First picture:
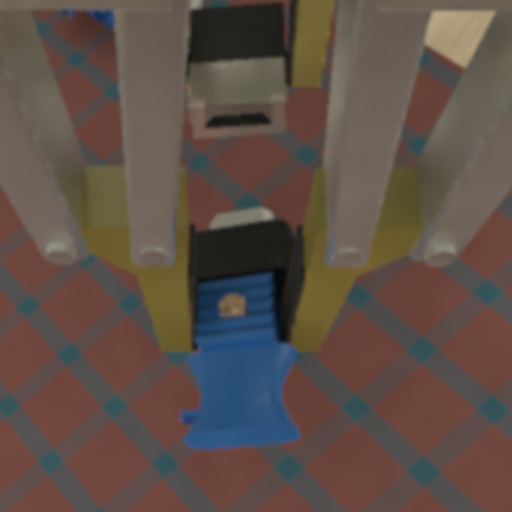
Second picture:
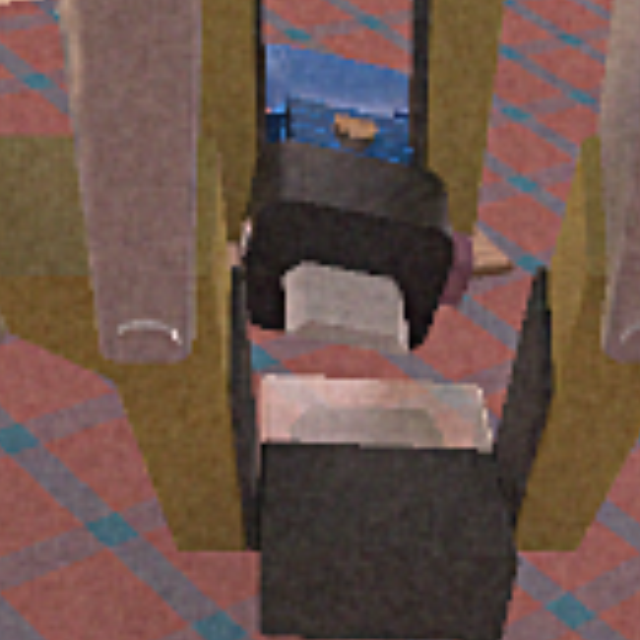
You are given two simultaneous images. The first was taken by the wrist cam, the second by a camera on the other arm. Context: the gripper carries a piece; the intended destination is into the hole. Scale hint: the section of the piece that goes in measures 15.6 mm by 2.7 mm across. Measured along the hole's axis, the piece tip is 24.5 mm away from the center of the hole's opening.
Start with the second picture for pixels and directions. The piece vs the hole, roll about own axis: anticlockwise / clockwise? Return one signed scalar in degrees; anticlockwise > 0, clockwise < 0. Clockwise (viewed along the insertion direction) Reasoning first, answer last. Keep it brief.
Across its tip, its midline runs from x=292, y=326 to x=406, y=347
Matched to the hole, that would run from x=291, y=334 to x=408, y=339
So it's rolled about 9° anticlockwise
So: 9
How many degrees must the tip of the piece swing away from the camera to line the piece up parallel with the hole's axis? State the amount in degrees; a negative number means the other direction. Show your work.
Tip at x=350, y=336
50 mm back along its center line: x=333, y=120
If it were straight, that would be at x=331, y=162
The difference has a component of 43.0 px nearer to the camera
At about 7.07 px/mm, that's 43.0 / 7.07 = 6.1 mm
Its back end leans asin(6.1 / 50) = 7° that way, so its tip points further from the camera
So: -7
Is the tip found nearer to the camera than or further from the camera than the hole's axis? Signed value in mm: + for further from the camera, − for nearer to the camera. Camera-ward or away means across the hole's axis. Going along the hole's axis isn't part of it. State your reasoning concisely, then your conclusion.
The second picture: tip at x=350, y=336, hole at x=367, y=422
The first picture: tip at x=240, y=214, hole at x=238, y=120
Let g be the gap along the axis, d the offset away from the second picture's camera, and s the offset to the right in the second picture
s ≈ -0.9 mm
In the second picture it looks 10.3 mm out along the axis: 0.53 g - 0.85 d = 10.3
In the first picture it looks 20.2 mm out along the axis: 0.73 g + 0.68 d - 0.1 s = 20.2
Solving: g = 24.6 mm, d = 3.2 mm
So: 3.2
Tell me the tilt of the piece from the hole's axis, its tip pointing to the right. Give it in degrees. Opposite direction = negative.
-1
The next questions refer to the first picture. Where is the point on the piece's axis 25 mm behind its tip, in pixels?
x=240, y=300
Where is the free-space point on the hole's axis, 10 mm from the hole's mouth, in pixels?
x=238, y=154
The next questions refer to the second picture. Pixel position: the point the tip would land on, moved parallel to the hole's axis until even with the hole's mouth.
x=361, y=449
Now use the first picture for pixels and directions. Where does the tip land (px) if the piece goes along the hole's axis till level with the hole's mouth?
x=239, y=130
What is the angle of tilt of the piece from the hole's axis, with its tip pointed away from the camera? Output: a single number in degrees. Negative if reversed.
7
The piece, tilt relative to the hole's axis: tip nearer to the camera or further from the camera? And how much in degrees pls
7° further
